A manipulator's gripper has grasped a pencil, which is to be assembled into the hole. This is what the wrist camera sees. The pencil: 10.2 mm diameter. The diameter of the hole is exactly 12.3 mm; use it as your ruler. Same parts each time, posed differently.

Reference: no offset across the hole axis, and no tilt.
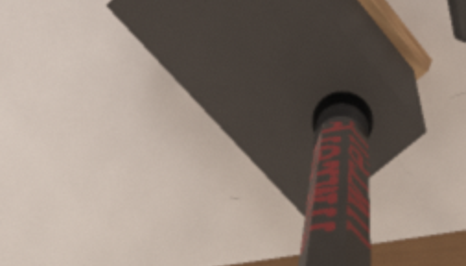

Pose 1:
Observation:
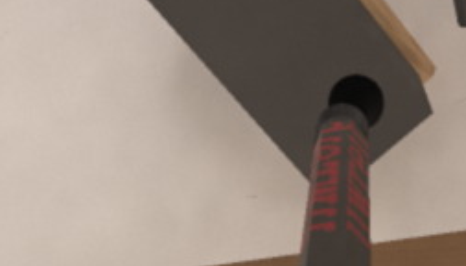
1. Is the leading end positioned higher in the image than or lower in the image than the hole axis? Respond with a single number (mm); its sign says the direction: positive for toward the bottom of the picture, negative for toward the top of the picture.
0.7
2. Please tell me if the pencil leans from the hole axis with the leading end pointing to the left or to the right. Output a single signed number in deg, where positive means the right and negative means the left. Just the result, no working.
0.0
